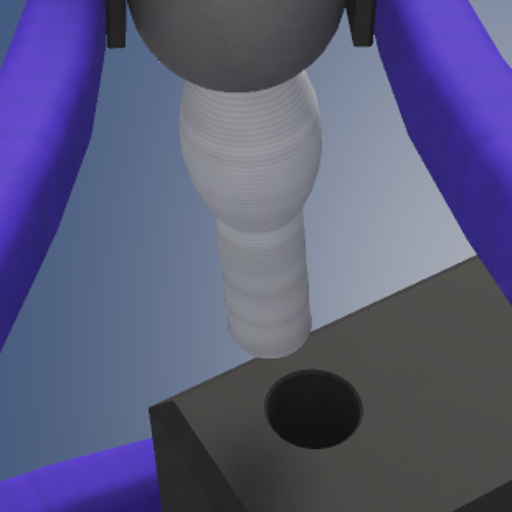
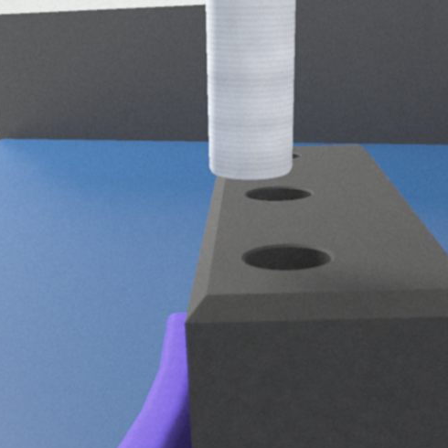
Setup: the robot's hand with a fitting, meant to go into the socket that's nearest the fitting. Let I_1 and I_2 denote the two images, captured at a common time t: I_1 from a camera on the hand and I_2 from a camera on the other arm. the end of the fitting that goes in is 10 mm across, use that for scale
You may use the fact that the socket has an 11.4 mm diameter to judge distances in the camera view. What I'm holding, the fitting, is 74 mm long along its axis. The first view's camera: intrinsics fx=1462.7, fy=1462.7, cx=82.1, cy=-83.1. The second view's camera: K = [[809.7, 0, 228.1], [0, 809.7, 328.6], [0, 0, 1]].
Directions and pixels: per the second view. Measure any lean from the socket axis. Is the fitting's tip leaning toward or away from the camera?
It's leaning away from the camera.
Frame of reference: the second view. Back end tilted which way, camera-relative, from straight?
Toward the camera.
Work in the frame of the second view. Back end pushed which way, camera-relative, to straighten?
Away from the camera.
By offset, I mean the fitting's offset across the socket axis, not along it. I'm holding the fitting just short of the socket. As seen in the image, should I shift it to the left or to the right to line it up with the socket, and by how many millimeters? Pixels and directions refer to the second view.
To the right, 4.4 mm
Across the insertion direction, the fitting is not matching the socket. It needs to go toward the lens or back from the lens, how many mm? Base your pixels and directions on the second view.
Back from the lens, 3.0 mm.
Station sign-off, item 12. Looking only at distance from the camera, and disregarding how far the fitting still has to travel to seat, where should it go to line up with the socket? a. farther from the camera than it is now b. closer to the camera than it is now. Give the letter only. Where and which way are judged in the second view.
a
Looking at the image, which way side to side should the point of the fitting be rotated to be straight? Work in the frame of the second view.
Right
